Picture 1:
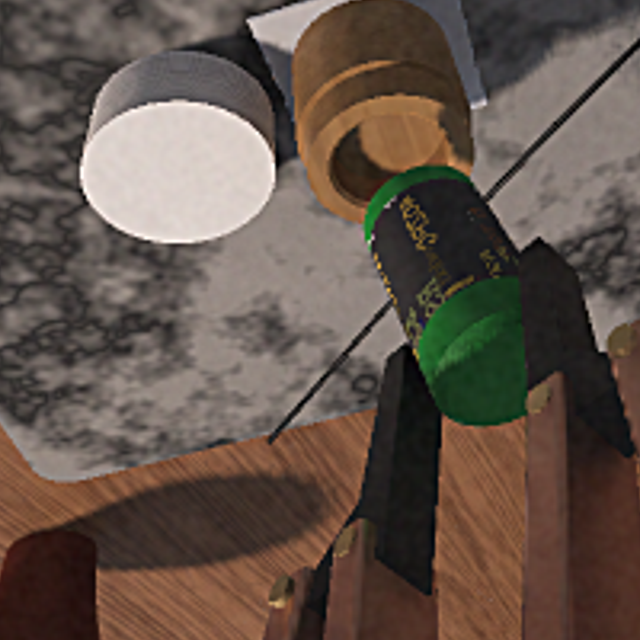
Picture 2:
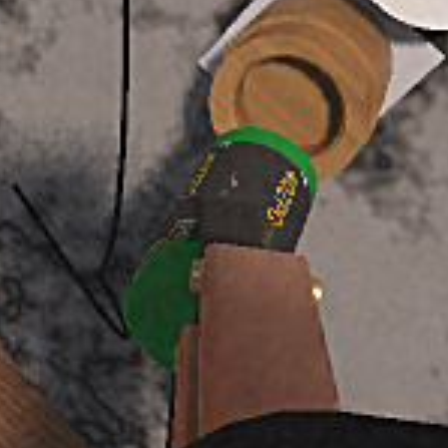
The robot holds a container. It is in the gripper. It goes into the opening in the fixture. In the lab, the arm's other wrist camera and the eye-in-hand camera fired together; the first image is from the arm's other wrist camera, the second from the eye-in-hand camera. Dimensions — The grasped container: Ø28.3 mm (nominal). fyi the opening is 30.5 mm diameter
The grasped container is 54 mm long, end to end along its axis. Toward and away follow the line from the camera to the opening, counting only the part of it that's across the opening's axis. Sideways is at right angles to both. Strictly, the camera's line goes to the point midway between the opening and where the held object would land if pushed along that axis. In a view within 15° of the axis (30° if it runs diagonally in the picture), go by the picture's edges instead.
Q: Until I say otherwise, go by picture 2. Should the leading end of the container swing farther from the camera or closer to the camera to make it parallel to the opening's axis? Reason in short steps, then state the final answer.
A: Leading end at (263, 170)
30 mm back along its center line: (223, 251)
If it were straight, that would be at (229, 229)
The difference has a component of 22.5 px farther from the camera
At about 3.84 px/mm, that's 22.5 / 3.84 = 5.9 mm
Its rear end leans asin(5.9 / 30) = 11° that way, so its leading end points closer to the camera
Answer: Farther
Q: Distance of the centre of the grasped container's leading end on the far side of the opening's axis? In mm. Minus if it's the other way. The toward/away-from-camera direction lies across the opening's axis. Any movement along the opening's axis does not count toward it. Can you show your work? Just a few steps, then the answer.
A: Picture 2: leading end at (263, 170), opening at (285, 111)
Picture 1: leading end at (420, 211), opening at (392, 163)
Let g be the gap along the axis, d the offset away from picture 2's camera, and s the offset to the right in picture 2
s ≈ 2.8 mm
In picture 2 it looks 15.1 mm out along the axis: 0.43 g + 0.9 d - 0.01 s = 15.1
In picture 1 it looks 12.4 mm out along the axis: 0.66 g - 0.26 d - 0.71 s = 12.4
Solving: g = 23.9 mm, d = 5.4 mm
Answer: +5.4
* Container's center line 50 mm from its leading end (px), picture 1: (500, 360)
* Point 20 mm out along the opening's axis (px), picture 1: (403, 217)
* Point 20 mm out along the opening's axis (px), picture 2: (267, 141)
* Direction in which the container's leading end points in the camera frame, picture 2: [0.34, -0.47, 0.81]
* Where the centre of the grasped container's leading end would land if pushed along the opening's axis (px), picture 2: (285, 132)
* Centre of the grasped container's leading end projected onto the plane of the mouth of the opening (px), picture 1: (405, 147)
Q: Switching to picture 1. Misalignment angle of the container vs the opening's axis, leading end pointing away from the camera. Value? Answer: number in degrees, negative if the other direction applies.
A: +6
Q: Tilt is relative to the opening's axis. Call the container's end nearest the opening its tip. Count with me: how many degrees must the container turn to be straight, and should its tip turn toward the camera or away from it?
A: 6 degrees, toward the camera.
